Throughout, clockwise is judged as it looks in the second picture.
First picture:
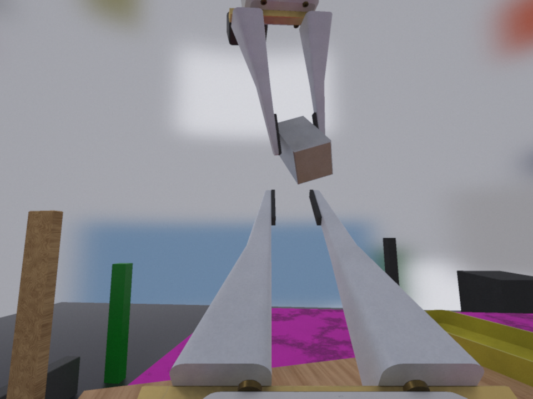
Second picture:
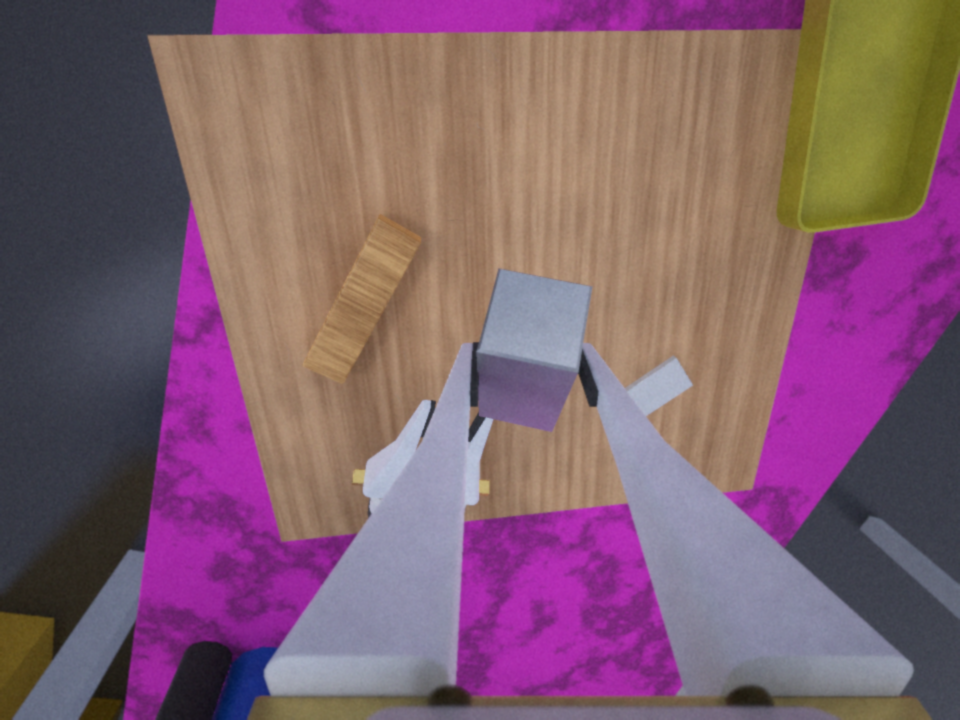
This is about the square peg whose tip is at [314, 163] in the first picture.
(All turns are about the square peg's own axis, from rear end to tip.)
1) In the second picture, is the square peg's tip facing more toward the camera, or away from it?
Away

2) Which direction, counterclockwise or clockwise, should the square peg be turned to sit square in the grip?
Counterclockwise
